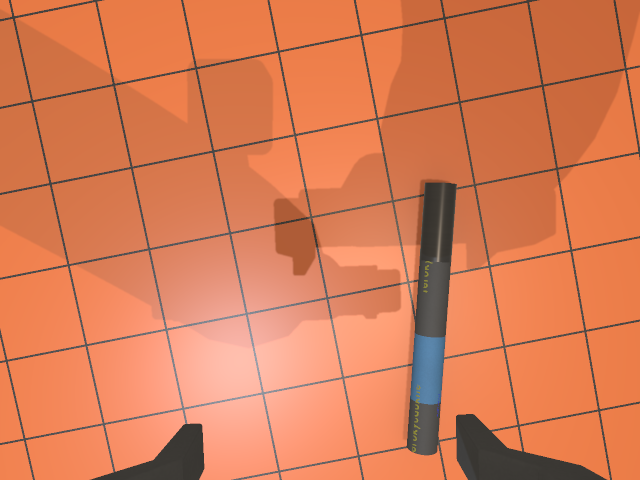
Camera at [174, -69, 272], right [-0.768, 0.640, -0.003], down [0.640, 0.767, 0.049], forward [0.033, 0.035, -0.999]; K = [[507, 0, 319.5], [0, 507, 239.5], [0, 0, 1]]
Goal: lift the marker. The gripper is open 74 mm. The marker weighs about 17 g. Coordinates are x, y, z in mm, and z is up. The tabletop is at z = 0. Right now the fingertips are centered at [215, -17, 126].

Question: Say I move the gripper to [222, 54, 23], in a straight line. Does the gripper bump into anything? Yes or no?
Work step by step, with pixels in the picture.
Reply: Path of the gripper's tip: [329, 442] to [405, 466]
Height above the table: 126 mm to 23 mm
Nothing is in the way.
Answer: No

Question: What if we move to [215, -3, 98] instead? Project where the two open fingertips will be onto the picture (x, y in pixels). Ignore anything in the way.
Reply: [248, 440] and [460, 433]

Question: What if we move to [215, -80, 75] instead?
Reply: [127, 263] and [317, 257]

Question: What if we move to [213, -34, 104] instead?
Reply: [191, 374] and [412, 366]

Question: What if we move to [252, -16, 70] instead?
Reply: [165, 442] and [348, 435]

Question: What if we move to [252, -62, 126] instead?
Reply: [5, 409] and [258, 400]

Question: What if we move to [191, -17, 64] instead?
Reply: [283, 341] and [461, 335]
